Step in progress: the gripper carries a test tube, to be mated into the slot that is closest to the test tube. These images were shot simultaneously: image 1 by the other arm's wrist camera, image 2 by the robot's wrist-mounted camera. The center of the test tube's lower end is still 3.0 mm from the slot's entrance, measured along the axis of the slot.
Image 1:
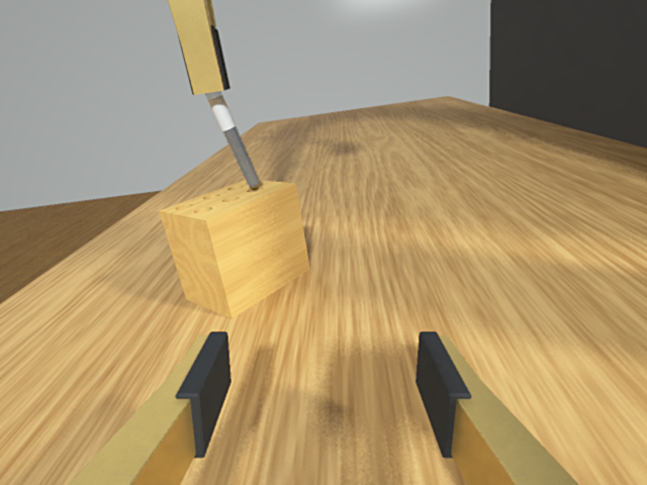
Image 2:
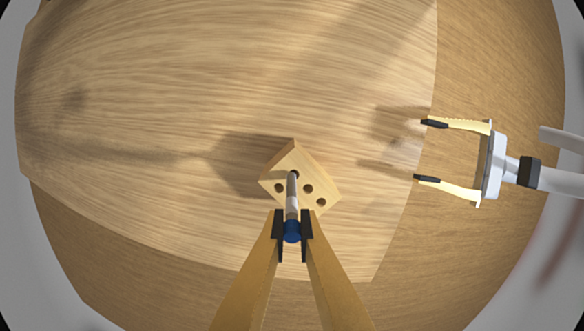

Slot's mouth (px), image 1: (255, 189)
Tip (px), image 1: (254, 184)
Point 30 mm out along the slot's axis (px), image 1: (245, 142)
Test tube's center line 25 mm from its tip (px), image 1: (237, 147)
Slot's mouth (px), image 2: (293, 174)
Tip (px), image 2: (290, 175)
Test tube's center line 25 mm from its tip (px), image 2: (291, 191)
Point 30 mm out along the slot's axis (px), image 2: (294, 186)
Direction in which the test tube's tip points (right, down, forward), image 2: [-0.01, -0.47, 0.88]
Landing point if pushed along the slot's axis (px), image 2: (290, 174)
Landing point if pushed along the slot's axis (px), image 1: (255, 188)

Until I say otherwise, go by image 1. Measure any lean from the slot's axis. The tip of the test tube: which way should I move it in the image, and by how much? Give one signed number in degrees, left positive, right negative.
12.5°
